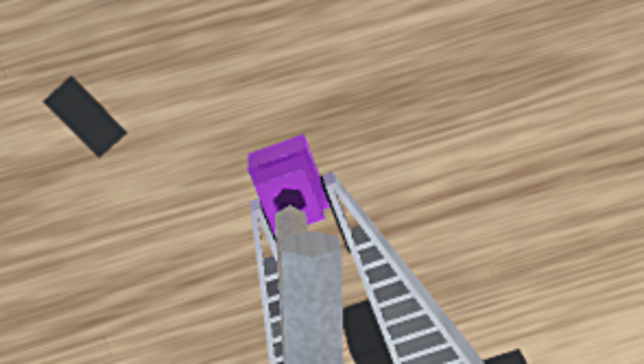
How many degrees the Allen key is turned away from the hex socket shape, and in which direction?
18° clockwise
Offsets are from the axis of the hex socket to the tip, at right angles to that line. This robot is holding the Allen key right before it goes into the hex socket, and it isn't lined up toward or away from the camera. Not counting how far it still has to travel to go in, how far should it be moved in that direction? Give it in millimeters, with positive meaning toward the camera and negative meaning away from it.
-4.2 mm
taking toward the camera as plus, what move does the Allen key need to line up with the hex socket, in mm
-4.2 mm
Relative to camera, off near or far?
Near
